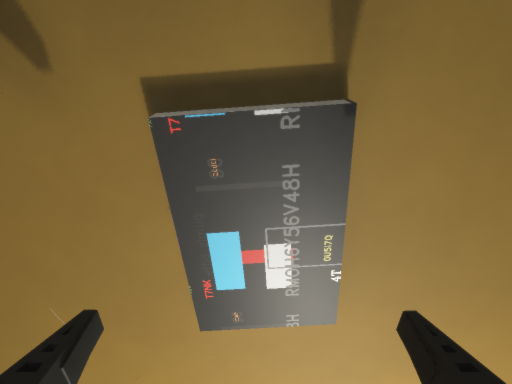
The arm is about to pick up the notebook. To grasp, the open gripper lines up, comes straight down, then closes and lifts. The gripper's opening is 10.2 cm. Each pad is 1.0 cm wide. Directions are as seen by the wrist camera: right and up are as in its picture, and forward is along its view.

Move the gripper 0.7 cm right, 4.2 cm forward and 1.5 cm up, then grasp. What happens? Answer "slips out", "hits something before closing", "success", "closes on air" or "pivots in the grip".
closes on air

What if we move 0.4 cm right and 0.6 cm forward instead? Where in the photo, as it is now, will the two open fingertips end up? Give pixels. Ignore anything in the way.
[122, 312] and [403, 313]

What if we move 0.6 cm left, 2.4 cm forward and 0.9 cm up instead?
[119, 271] and [357, 272]
